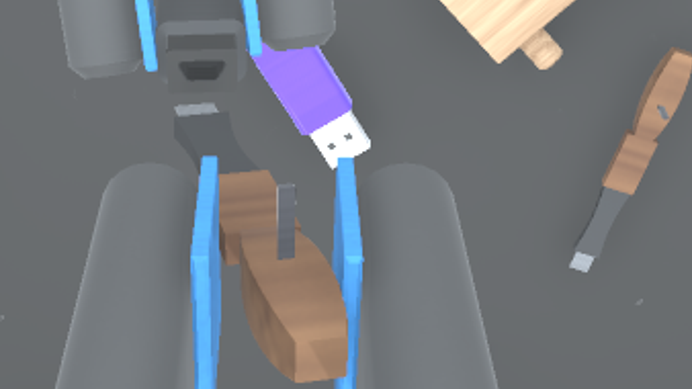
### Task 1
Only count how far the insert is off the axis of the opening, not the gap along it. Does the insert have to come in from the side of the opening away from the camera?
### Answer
Yes

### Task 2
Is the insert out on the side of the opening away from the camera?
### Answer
Yes

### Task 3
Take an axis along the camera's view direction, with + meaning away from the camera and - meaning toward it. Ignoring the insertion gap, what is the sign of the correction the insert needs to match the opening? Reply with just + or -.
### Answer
-

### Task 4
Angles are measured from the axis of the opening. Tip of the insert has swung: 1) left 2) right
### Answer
1

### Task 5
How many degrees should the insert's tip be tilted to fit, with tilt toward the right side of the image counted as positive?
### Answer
10°

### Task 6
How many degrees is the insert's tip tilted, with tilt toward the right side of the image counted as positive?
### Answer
-10°

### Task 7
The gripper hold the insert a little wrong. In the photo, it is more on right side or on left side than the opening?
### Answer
Left side

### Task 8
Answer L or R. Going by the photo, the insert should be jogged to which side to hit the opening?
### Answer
R

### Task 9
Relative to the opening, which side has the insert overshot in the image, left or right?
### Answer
Left
